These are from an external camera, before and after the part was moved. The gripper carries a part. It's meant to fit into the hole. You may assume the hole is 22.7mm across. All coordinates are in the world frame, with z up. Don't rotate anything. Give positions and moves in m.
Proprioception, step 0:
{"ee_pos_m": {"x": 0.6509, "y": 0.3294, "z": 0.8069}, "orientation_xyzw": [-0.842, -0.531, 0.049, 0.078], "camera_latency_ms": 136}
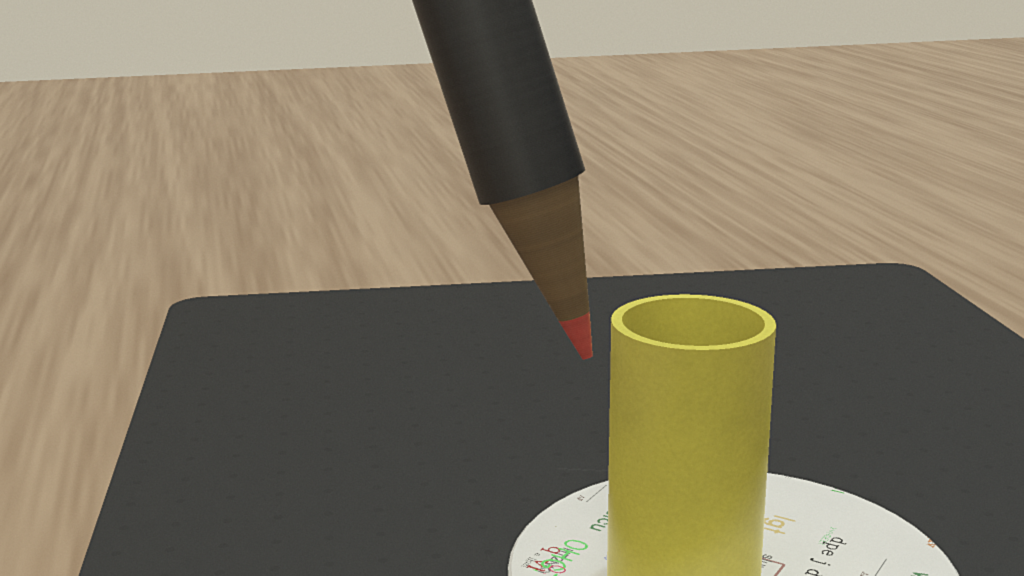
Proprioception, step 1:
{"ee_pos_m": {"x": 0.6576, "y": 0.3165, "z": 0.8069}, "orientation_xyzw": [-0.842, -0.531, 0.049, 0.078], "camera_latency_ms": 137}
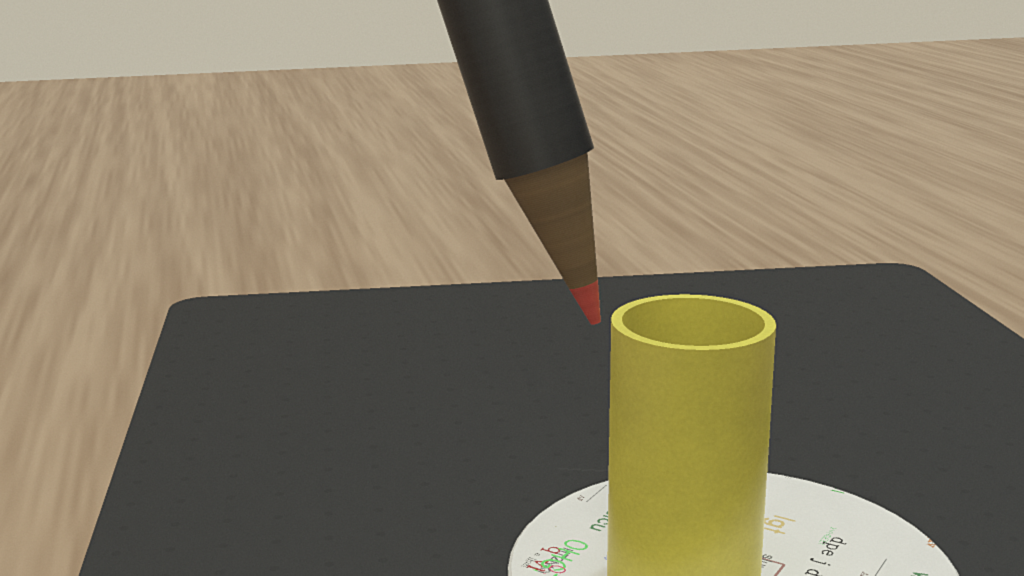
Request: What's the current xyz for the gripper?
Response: {"x": 0.6576, "y": 0.3165, "z": 0.8069}

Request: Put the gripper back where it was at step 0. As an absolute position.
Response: {"x": 0.6509, "y": 0.3294, "z": 0.8069}

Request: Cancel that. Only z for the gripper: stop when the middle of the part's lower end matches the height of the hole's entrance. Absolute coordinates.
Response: {"x": 0.6576, "y": 0.3165, "z": 0.8038}

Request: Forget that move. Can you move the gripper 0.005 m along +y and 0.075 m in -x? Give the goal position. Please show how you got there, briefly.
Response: Now at {"x": 0.6576, "y": 0.3165, "z": 0.8069}
Move by {"x": -0.0750, "y": 0.0050, "z": 0.0000}
x: 0.6576 - 0.0750 = 0.5826
y: 0.3165 + 0.0050 = 0.3215
z: 0.8069 + 0.0000 = 0.8069
Answer: {"x": 0.5826, "y": 0.3215, "z": 0.8069}

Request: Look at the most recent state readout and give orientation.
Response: [-0.842, -0.531, 0.049, 0.078]
